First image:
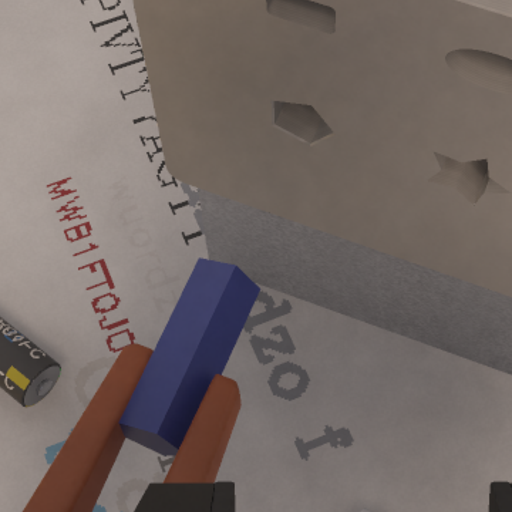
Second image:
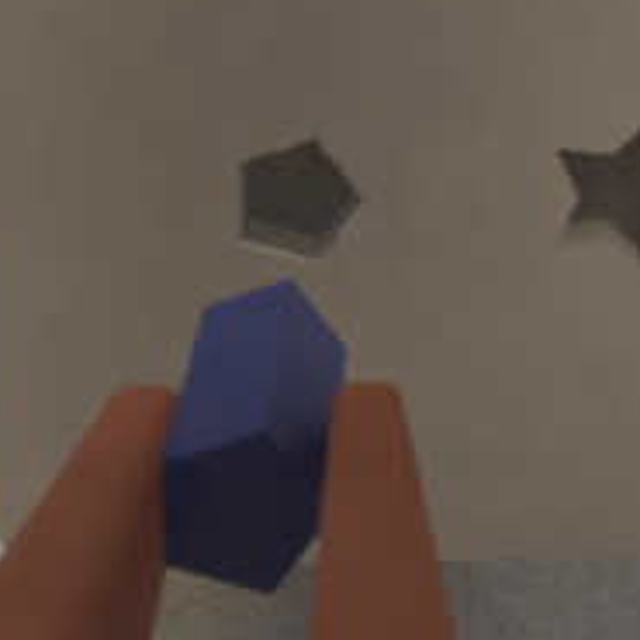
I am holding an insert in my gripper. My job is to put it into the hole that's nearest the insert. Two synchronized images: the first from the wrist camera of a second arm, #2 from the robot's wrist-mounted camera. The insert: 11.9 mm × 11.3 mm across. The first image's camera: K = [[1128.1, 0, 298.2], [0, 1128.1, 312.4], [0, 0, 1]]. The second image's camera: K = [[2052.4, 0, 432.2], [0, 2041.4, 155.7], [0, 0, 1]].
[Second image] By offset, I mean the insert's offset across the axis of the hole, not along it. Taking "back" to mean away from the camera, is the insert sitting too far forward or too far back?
too far back
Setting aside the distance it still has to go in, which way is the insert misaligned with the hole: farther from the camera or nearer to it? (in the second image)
Farther
